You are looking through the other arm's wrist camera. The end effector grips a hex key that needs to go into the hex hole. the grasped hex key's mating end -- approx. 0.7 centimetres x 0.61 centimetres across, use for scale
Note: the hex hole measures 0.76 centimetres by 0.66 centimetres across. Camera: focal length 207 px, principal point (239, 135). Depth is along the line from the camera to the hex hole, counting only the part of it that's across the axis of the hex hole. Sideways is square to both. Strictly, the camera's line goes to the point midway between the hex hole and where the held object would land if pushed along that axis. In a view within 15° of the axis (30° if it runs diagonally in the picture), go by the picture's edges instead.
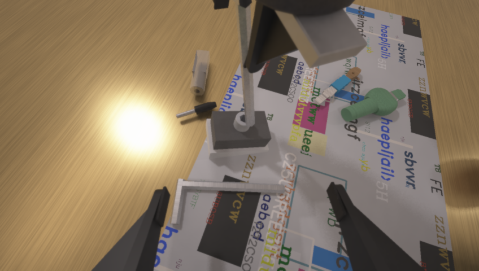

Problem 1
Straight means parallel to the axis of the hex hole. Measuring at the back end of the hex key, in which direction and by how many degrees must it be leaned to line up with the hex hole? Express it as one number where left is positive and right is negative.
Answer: -21°
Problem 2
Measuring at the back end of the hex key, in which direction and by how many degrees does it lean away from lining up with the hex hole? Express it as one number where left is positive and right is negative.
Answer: +21°
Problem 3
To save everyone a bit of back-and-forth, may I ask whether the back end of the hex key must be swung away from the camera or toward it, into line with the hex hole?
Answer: Toward
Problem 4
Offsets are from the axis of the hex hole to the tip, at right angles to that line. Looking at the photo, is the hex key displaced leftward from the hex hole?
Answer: No
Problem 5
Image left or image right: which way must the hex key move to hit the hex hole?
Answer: Image left
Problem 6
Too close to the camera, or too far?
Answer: Too close.
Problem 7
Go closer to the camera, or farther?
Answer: Farther.
